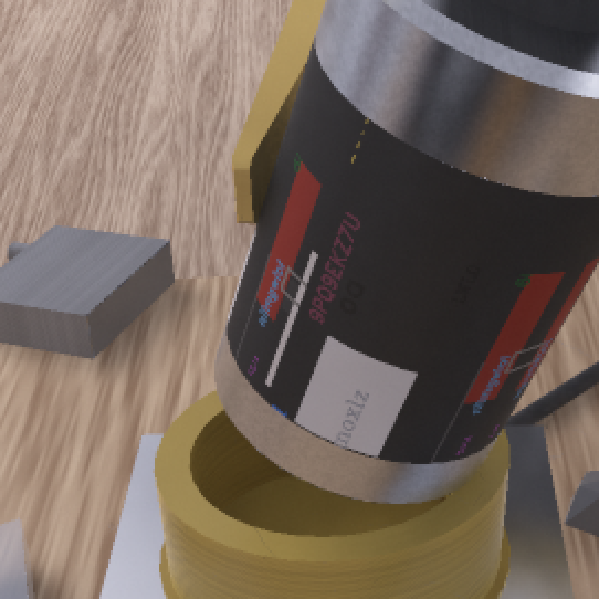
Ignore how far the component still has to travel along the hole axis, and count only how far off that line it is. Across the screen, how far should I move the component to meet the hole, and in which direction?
4 mm to the left
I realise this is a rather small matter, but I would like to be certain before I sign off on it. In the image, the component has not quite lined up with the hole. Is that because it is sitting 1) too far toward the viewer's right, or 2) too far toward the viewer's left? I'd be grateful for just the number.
1
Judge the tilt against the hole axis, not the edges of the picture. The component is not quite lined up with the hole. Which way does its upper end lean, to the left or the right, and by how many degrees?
To the right, 20°
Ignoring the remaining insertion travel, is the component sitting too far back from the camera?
No.
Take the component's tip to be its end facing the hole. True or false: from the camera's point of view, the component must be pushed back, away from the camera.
True
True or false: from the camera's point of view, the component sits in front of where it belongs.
True
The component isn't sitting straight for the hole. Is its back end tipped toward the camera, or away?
Toward
